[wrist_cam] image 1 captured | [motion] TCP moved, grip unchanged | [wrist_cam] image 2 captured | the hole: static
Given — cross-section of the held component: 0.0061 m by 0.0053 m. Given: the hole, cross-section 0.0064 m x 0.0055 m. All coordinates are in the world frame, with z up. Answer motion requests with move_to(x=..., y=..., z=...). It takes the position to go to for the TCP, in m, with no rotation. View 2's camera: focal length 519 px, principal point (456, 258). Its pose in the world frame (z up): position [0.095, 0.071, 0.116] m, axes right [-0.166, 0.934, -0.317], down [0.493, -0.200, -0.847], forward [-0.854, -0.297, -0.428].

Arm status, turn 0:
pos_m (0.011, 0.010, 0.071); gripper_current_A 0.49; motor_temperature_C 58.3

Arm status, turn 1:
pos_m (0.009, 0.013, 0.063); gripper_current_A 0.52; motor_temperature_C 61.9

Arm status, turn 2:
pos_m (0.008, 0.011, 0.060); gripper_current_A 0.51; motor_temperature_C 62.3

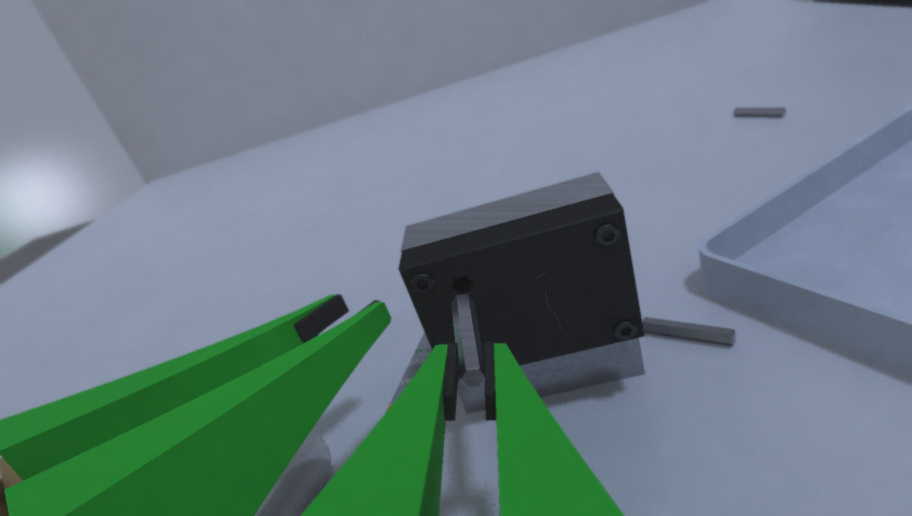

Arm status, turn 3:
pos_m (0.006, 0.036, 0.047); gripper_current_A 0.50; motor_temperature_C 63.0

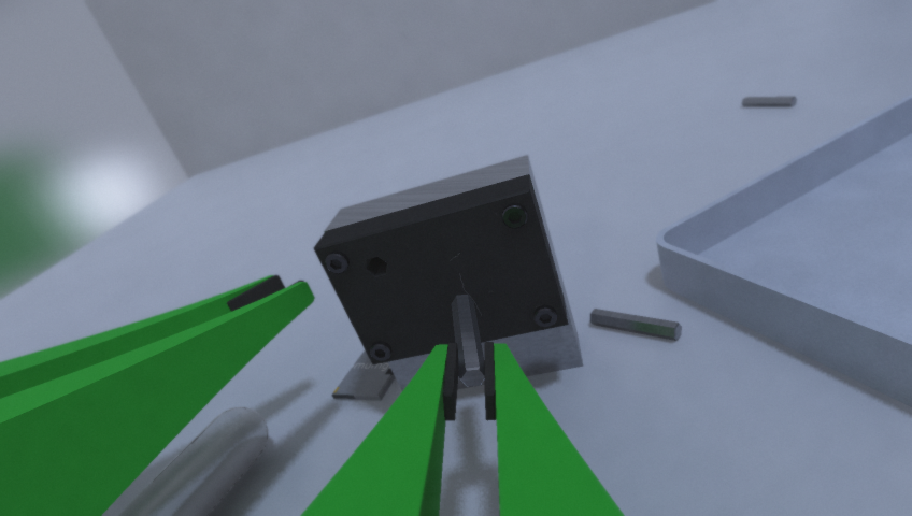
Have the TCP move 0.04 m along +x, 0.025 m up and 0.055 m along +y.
move_to(x=0.046, y=0.091, z=0.072)

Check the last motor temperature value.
63.0 C

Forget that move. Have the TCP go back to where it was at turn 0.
move_to(x=0.011, y=0.010, z=0.071)
